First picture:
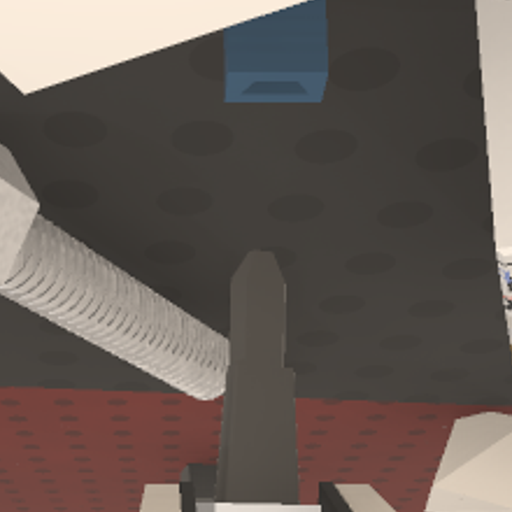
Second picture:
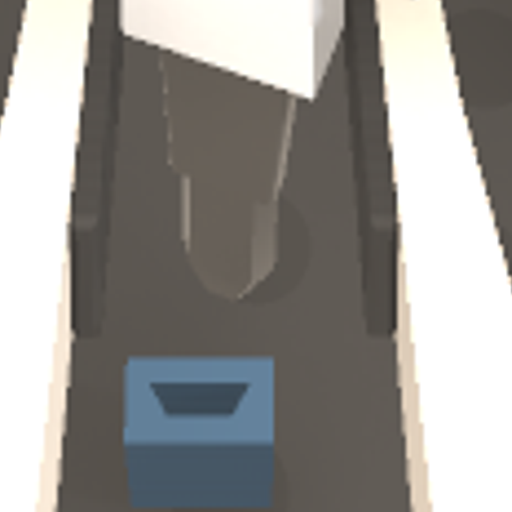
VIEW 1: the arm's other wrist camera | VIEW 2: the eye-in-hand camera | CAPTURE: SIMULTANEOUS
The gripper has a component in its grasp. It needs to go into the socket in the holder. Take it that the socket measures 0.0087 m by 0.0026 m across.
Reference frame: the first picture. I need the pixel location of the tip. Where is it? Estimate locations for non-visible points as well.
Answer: (263, 251)

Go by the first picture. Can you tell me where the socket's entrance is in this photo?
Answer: (275, 87)

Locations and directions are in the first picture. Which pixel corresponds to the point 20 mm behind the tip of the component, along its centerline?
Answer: (259, 415)

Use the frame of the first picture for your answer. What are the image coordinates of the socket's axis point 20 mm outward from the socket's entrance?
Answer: (279, 231)

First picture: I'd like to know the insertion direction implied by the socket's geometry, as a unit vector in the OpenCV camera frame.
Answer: [0.00, -0.97, 0.24]

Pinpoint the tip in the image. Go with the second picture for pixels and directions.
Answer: (222, 290)

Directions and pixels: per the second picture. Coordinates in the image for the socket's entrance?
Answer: (199, 399)

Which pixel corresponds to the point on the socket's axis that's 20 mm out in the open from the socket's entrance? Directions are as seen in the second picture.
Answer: (196, 310)

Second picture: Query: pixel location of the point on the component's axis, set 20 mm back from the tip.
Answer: (228, 120)

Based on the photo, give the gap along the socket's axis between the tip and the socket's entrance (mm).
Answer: 22.4 mm

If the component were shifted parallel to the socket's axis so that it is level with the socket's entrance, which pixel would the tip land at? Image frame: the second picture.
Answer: (223, 391)

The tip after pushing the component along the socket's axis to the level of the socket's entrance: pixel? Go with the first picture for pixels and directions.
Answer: (259, 90)

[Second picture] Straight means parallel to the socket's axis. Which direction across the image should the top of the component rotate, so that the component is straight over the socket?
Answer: Left

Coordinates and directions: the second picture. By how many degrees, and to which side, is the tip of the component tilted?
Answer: 2° to the left

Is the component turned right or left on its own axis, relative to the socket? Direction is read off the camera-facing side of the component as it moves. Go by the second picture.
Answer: Left

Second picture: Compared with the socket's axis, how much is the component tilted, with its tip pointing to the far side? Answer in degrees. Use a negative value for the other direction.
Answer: -13

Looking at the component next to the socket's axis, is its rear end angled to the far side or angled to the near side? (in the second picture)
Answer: Far side

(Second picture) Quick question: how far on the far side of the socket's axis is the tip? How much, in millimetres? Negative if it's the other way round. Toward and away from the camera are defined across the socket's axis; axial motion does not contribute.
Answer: +0.5
